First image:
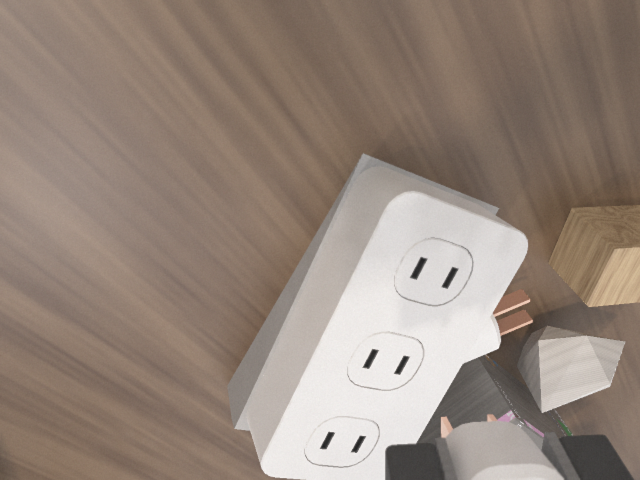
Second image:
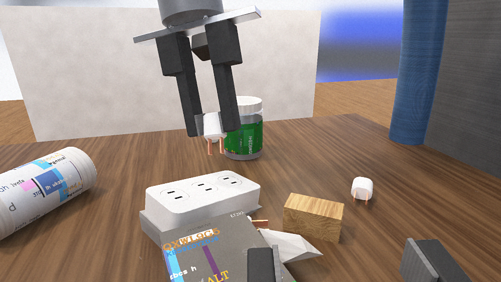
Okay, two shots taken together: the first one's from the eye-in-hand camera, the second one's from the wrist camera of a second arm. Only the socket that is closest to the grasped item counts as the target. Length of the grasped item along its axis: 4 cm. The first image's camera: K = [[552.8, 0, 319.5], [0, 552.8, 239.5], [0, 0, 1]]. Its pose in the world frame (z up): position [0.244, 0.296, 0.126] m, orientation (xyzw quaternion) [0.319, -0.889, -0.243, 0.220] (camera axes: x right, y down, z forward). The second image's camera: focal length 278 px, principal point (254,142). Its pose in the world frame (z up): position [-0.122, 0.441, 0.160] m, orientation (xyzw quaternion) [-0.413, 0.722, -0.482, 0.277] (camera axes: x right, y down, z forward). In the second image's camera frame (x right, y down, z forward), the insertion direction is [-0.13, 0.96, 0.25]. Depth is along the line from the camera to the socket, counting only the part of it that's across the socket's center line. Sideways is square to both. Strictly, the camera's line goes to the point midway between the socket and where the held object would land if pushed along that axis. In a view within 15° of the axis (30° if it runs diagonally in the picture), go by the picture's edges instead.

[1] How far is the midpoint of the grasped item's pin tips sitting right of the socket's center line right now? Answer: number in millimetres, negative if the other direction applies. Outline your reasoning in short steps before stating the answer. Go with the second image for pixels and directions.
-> Tip at (216,154), socket at (204,187)
Gap along the axis ≈ 35.6 mm
Pushed straight in, it lands at (212,187)
Its miss has a component of 8.0 px right
Scale that way ≈ 1.0 px/mm
Offset = 8.0 / 1.0 = 8.0 mm
So: 8.0

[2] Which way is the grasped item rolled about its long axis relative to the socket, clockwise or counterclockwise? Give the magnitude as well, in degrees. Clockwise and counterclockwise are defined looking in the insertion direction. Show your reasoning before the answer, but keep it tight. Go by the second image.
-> Across its tip, its midline runs from (209,154) to (222,153)
Matched to the socket, that would run from (211,155) to (220,153)
So it's rolled about 25° counterclockwise
So: 25° counterclockwise

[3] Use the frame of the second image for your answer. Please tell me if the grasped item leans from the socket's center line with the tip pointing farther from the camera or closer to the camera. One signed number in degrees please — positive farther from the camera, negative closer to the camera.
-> -26
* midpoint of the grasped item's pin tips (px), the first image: (466,426)
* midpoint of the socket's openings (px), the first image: (386,362)
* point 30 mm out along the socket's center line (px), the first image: (431,426)
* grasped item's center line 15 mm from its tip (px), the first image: (482,452)
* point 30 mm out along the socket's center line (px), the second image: (207,158)
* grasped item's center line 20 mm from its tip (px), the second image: (215,134)
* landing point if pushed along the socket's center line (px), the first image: (407,350)

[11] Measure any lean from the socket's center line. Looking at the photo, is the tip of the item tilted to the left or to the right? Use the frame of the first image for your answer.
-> To the right.

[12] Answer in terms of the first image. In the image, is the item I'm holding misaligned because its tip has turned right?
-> Yes
